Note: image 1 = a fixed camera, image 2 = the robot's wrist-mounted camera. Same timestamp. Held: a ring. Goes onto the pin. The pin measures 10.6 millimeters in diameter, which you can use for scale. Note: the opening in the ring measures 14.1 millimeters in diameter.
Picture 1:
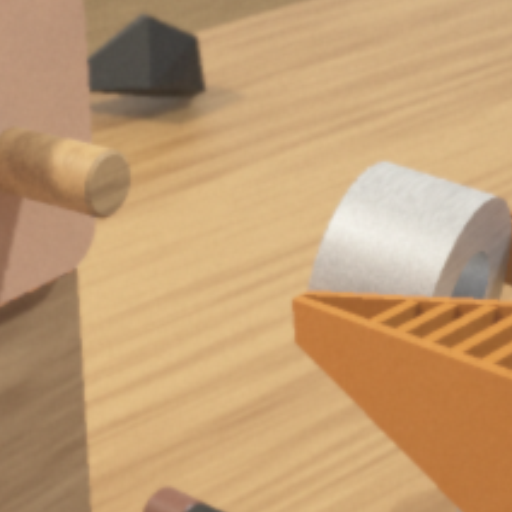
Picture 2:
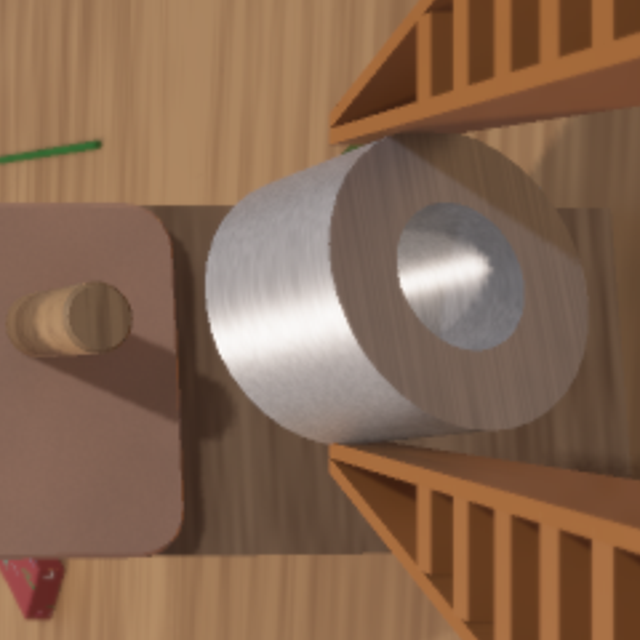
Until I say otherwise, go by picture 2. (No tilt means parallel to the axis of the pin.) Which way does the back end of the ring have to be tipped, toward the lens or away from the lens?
Toward the lens
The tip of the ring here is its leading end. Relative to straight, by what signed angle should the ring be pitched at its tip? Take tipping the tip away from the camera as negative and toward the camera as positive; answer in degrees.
-9°
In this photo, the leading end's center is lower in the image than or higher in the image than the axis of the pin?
Lower
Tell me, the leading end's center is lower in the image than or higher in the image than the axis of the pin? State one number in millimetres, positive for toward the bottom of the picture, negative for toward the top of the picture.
2.2
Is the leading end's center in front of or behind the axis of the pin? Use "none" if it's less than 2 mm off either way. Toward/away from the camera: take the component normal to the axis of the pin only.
none
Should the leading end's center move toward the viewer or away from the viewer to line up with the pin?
Toward
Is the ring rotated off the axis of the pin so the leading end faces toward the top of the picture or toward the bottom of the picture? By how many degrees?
6° down
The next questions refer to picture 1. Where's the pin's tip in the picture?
x=110, y=184
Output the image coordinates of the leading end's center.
x=354, y=264
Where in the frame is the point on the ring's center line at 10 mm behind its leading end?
x=423, y=288
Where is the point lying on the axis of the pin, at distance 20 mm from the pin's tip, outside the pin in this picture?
x=216, y=211
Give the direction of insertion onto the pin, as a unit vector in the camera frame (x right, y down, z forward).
[-0.74, -0.18, 0.65]
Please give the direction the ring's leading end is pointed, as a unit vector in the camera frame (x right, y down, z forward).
[-0.82, -0.28, 0.50]
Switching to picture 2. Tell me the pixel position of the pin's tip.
x=99, y=317
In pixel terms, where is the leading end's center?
x=321, y=309
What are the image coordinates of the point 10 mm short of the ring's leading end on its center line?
x=404, y=289
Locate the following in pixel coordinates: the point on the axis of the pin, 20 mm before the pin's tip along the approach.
x=176, y=307
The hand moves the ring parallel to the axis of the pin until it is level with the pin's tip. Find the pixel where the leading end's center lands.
x=110, y=331
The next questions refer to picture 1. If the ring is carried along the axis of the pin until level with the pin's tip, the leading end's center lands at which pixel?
x=102, y=198
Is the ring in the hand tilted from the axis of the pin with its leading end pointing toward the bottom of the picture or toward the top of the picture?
Up
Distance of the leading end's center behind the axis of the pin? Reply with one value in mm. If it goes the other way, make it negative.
-1.1
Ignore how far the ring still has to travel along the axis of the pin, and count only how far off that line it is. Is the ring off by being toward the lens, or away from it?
Toward the lens, 1.1 mm.
